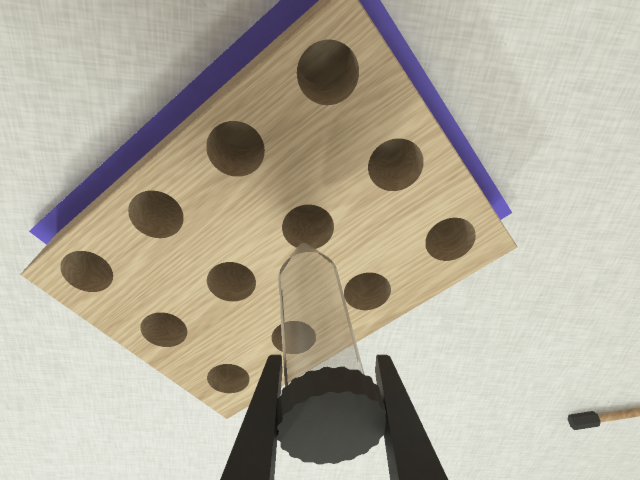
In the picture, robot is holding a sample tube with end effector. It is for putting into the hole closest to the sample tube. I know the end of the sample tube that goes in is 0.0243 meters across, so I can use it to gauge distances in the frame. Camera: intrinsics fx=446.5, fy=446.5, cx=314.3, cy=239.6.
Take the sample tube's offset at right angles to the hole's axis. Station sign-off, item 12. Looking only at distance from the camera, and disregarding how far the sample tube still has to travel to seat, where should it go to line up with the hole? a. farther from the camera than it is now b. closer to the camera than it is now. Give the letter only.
a
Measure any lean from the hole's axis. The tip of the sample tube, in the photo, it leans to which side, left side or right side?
left
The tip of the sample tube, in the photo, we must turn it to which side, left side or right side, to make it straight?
right
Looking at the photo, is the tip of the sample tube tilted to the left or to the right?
To the left.
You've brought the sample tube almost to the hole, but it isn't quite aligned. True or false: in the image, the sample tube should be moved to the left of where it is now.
False
